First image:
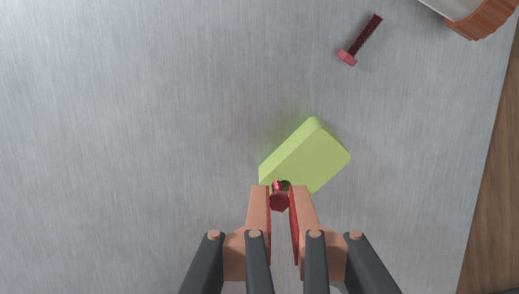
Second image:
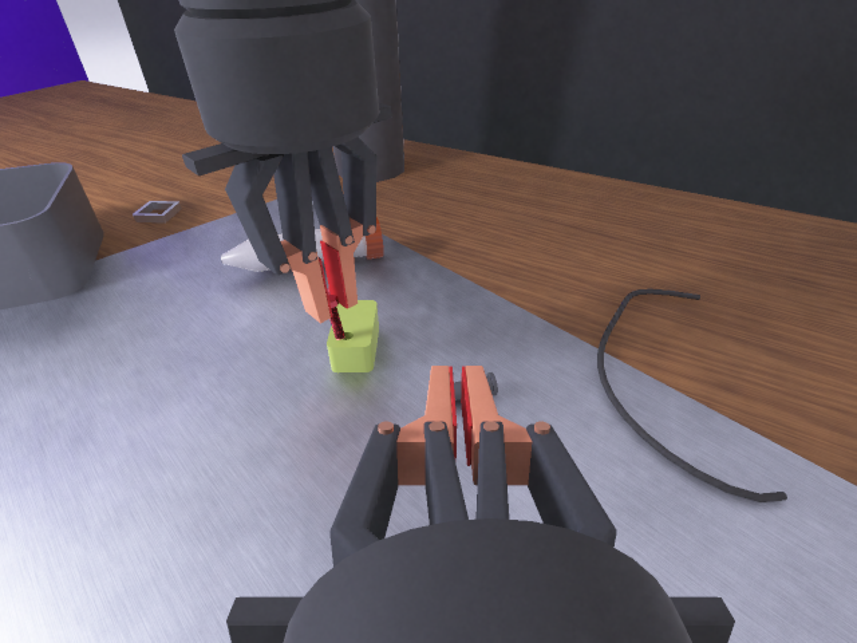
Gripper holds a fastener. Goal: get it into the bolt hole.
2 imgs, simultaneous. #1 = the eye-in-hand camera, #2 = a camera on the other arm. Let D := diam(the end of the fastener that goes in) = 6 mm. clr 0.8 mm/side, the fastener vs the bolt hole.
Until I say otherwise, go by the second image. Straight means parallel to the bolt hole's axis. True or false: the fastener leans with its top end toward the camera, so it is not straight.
False

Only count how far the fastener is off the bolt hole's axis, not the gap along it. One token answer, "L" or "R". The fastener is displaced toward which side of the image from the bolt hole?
L

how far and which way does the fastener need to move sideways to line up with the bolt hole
4 mm right

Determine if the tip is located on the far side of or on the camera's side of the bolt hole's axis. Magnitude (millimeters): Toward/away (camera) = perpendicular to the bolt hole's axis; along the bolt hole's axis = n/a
Camera's side, 1 mm

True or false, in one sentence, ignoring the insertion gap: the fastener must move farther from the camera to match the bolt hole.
True, it must move farther from the camera.

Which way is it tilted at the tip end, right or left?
right

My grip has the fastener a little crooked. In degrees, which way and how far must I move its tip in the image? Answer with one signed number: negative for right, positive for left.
6°

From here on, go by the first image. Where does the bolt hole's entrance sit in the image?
(284, 186)

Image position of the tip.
(277, 185)

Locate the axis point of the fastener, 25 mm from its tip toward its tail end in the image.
(279, 201)

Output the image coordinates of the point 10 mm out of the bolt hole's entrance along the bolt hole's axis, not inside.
(285, 195)

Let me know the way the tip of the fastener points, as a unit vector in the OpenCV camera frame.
[0.00, -0.22, 0.98]

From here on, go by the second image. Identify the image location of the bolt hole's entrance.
(346, 335)

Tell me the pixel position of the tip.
(340, 337)

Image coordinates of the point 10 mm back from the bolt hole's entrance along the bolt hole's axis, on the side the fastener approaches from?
(344, 322)

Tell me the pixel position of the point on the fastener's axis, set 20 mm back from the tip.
(331, 308)

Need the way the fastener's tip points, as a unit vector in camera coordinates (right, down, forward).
[0.15, 0.84, 0.52]

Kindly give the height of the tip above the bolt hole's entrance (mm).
1 mm

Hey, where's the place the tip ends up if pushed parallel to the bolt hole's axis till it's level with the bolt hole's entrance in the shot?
(340, 338)

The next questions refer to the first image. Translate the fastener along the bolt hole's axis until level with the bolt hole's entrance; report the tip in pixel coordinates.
(276, 184)

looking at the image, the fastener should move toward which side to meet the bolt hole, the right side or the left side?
the right side

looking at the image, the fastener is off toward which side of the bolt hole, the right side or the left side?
the left side
